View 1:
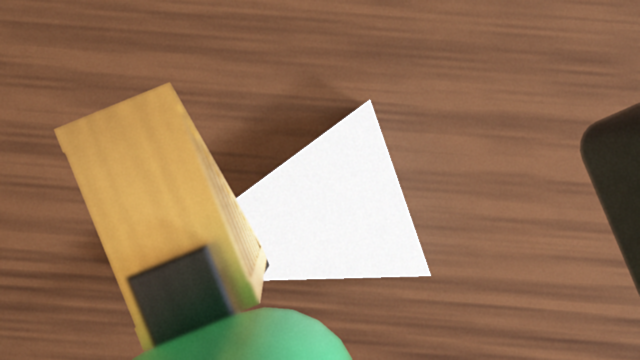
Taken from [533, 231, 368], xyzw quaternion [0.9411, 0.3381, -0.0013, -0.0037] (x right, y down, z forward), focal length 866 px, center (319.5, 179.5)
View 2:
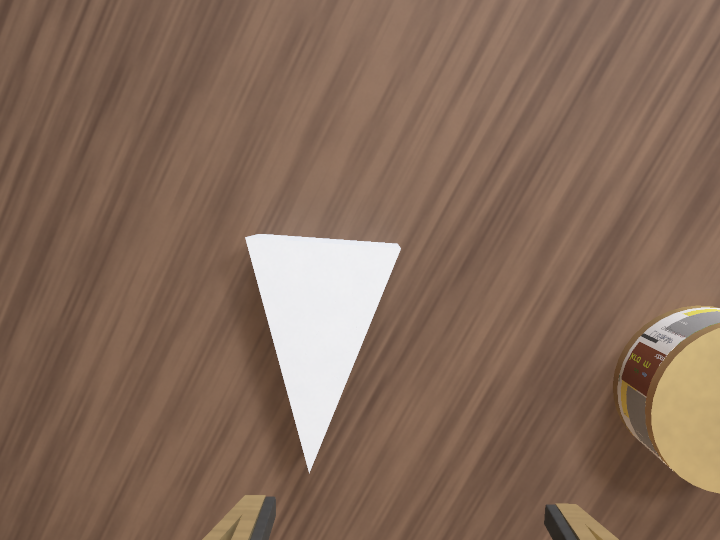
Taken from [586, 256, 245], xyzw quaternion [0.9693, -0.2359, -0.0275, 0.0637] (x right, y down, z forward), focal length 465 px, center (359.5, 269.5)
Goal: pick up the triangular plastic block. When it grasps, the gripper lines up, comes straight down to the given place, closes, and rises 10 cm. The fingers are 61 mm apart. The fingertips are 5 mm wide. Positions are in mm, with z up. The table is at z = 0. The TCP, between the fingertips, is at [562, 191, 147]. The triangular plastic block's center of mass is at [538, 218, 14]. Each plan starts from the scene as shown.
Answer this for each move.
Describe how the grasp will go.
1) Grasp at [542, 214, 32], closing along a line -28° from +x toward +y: The fingers miss it, and close on air.
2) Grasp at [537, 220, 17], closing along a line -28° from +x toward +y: It's held firmly, and lifts cleanly.
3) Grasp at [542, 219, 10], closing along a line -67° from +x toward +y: A finger hits the triangular plastic block on the way in.
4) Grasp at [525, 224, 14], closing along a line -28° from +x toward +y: A finger hits the triangular plastic block on the way in.
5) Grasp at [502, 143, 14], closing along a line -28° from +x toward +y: The fingers miss it, and close on air.
